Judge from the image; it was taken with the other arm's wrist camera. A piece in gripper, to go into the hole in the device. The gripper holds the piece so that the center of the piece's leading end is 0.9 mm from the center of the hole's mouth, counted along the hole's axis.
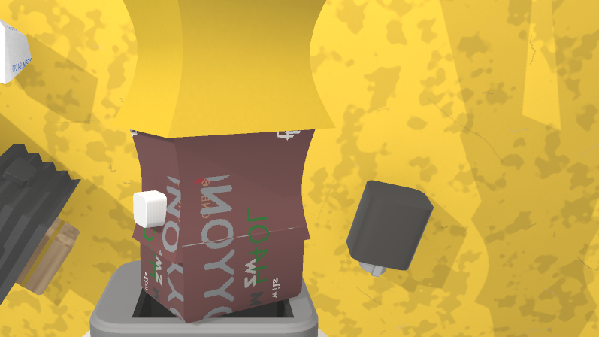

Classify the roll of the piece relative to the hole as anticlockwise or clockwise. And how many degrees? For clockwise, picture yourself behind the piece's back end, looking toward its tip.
31 deg anticlockwise
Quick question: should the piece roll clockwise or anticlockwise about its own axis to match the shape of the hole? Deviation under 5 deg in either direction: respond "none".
Clockwise
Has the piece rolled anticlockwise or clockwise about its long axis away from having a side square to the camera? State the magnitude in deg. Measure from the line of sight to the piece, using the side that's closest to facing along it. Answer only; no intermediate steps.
32 deg anticlockwise
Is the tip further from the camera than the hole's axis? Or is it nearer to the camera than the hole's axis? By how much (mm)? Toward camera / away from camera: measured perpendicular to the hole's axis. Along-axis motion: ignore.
1.7 mm nearer
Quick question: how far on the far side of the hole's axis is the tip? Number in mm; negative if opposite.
-1.7
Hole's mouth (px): (213, 294)
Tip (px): (220, 294)
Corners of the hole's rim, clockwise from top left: (150, 277), (277, 277), (288, 315), (137, 315)
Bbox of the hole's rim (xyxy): [137, 277, 288, 315]
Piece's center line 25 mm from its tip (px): (221, 179)
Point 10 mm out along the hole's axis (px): (213, 251)
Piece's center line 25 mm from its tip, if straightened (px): (220, 179)
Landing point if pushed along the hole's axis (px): (220, 297)
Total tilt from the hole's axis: 0 deg
